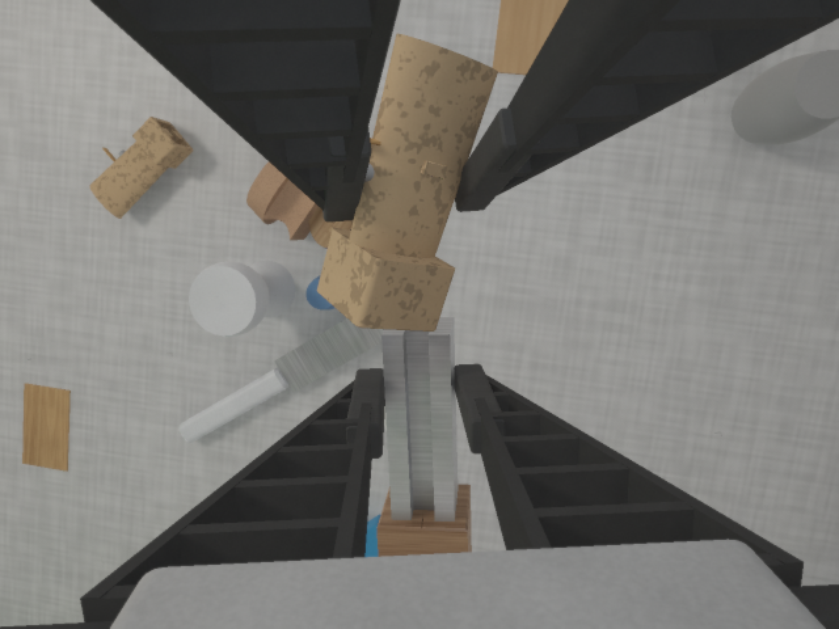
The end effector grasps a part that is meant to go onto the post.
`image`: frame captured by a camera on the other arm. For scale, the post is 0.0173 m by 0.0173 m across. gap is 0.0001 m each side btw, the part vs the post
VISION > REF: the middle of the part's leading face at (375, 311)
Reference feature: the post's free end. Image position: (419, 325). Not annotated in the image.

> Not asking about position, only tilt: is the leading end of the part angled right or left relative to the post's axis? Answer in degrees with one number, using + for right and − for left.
-18
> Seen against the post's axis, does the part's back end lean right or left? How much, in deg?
18° right
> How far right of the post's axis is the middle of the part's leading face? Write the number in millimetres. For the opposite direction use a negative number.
-10.9
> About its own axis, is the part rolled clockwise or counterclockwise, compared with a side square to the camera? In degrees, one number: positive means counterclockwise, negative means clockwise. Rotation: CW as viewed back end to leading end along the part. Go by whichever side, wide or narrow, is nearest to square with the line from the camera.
+35
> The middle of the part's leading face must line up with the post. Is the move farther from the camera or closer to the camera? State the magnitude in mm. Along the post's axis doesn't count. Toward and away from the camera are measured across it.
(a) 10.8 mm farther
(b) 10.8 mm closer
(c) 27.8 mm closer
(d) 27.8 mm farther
a
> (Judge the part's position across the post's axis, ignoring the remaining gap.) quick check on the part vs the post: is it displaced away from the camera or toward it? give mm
toward the camera, 10.8 mm
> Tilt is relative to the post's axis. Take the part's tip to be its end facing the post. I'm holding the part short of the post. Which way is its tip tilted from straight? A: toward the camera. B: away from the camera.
B
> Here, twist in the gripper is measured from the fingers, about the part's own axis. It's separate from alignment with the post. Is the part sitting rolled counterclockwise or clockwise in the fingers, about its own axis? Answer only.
Counterclockwise
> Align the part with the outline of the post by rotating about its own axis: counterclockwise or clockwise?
Clockwise
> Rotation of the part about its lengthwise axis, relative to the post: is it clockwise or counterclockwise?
Counterclockwise
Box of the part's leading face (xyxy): [314, 289, 438, 332]
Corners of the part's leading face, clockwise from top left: (314, 289), (390, 296), (438, 332), (357, 328)
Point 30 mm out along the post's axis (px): (414, 210)
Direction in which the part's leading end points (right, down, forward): [-0.28, 0.91, 0.29]
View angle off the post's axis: 75°
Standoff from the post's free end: 7.1 mm
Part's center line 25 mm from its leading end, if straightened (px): (369, 207)
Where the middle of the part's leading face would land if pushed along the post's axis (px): (377, 338)
